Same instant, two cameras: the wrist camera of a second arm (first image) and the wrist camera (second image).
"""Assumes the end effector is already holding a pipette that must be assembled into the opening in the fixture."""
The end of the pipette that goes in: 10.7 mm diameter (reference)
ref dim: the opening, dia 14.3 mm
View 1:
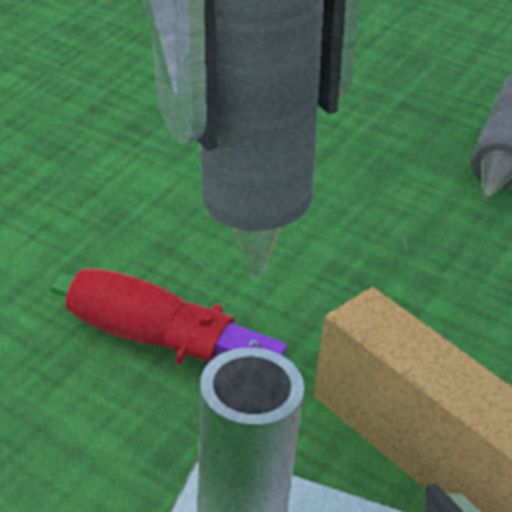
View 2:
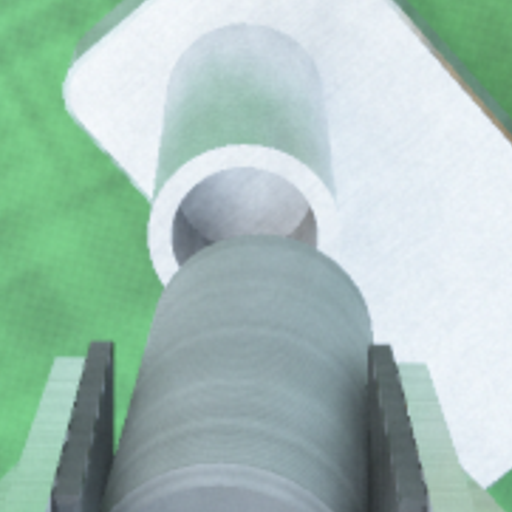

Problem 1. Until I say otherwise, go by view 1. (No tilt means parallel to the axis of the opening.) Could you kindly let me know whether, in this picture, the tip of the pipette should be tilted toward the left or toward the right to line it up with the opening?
The tip should be tilted toward the left.

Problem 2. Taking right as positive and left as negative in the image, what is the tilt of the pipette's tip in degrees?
3°

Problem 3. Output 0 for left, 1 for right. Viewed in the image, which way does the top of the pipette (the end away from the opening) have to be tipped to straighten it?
1

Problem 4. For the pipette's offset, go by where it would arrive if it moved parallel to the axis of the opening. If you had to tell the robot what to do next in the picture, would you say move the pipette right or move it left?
I'd say move it right.

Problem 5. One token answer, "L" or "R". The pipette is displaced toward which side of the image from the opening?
L

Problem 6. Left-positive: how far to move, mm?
-1 mm

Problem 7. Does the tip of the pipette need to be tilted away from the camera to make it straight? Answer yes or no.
no

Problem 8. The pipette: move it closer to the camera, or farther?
Closer

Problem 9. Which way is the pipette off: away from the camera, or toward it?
away

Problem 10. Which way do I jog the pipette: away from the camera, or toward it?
toward
